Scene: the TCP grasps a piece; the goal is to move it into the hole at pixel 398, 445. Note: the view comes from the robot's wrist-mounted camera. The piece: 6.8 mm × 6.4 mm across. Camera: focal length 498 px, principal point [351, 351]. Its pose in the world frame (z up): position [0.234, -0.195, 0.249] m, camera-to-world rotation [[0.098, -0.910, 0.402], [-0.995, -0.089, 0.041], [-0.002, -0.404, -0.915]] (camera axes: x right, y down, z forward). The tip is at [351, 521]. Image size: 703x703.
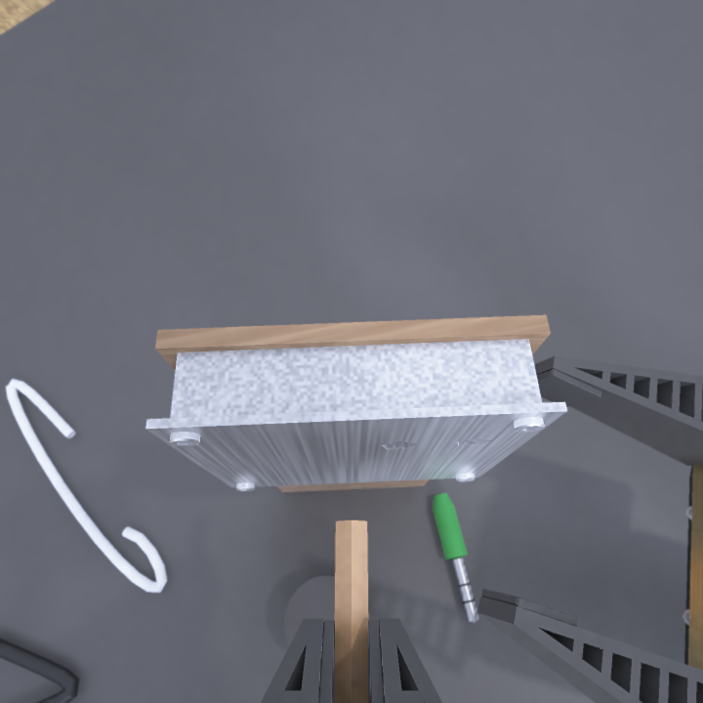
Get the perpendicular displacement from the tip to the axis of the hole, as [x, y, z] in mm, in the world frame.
[1.6, -11.1, 3.5]

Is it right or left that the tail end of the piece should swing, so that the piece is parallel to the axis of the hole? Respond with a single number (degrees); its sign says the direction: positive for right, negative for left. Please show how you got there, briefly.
Tip at [351, 521]
30 mm back along its center line: [351, 685]
If it were straight, that would be at [358, 685]
The difference has a component of 6.5 px left
At about 5.17 px/mm, that's 6.5 / 5.17 = 1.3 mm
Its tail end leans asin(1.3 / 30) = 2° that way, so its tip points right
Answer: 2

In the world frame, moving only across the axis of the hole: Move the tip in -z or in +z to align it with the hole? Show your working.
Move right ≈ 11.4 mm, along [0.14, -0.99, 0.05]
Move away from the camera ≈ -2.9 mm, along [0.01, -0.05, -1.00]
z: 11.4 × 0.05 + -2.9 × -1.0 = 3.5 mm
Answer: +z

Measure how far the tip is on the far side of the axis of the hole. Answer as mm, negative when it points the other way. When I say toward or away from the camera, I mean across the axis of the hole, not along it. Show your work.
Tip at [351, 521], hole at [398, 445]
Gap along the axis ≈ 15.4 mm
Pushed straight in, it lands at [348, 451]
Its miss has a component of 2.9 px away from the camera
Scale that way ≈ 0.98 px/mm
Offset = 2.9 / 0.98 = 3.0 mm
Answer: 3.0

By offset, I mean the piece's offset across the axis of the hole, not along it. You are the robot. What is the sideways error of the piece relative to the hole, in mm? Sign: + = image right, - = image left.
-11.4 mm

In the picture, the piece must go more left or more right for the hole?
More right

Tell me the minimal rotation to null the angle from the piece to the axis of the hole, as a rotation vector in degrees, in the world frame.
[0, 0, 2]
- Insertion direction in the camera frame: [-0.04, -0.91, 0.40]
